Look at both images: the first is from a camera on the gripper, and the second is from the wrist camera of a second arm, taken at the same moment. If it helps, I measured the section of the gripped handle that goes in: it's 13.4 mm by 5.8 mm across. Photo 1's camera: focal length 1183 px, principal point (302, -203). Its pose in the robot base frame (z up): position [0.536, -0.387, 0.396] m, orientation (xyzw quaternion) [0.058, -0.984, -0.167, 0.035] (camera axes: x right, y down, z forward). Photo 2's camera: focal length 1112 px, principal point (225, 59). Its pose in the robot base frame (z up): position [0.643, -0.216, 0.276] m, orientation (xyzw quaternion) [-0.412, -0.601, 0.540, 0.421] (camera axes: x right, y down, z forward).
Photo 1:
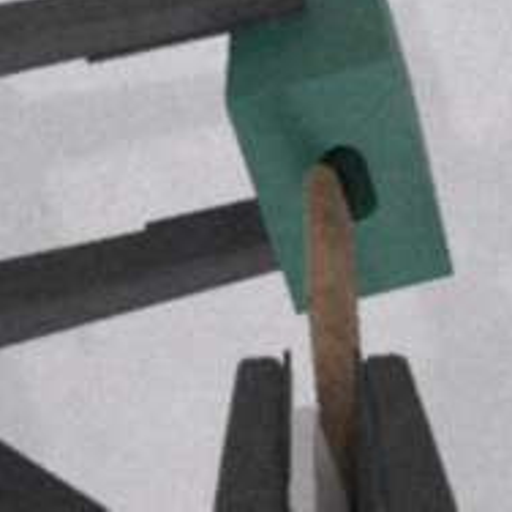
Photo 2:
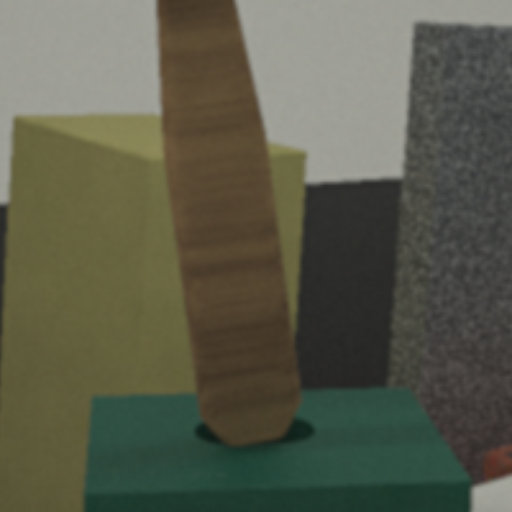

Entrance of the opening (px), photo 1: (348, 184)
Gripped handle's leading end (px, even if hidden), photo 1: (327, 189)
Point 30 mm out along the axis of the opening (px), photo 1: (360, 298)
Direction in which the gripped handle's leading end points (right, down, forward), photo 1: [0.00, -0.15, 0.99]
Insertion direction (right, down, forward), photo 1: [-0.03, -0.28, 0.96]
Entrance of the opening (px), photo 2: (254, 430)
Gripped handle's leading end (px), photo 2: (255, 437)
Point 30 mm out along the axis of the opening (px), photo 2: (256, 209)
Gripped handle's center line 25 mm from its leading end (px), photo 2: (229, 250)
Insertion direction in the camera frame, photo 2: [-0.01, 1.00, 0.08]
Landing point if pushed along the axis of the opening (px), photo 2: (255, 442)
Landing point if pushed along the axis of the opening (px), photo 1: (326, 187)
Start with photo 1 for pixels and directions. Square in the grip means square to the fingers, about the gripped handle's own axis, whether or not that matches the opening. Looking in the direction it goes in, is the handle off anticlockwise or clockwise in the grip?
anticlockwise
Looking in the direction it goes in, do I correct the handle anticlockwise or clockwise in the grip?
clockwise
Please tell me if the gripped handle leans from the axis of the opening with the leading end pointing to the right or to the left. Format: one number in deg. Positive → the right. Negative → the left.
+1
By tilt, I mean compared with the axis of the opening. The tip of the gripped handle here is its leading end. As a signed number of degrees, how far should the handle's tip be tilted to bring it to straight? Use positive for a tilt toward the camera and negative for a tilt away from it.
+8°
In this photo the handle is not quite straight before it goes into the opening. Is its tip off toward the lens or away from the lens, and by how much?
Away from the lens, 8°
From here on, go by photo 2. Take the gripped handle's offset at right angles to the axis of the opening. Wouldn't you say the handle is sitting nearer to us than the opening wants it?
Yes
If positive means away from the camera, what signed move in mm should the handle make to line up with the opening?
+3.9 mm
